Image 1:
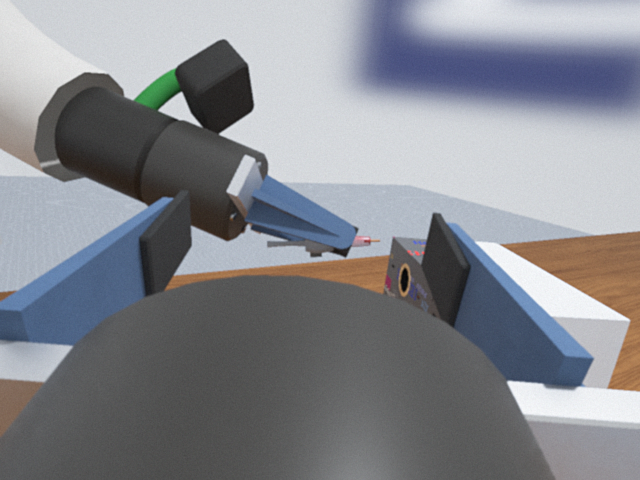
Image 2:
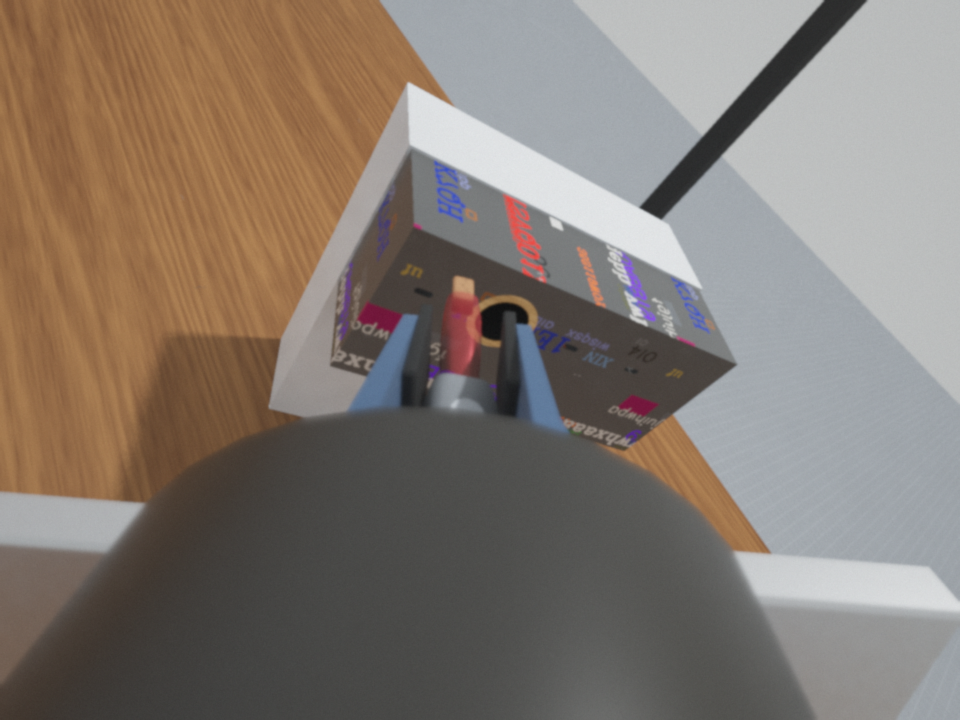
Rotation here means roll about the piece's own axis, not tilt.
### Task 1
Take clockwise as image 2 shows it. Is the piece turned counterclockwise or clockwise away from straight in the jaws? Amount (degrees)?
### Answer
Clockwise, 13°
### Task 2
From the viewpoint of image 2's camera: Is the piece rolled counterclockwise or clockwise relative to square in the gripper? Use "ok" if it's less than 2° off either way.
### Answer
Clockwise
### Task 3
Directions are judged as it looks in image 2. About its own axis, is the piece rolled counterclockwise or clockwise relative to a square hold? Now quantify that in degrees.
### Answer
Clockwise, 13°
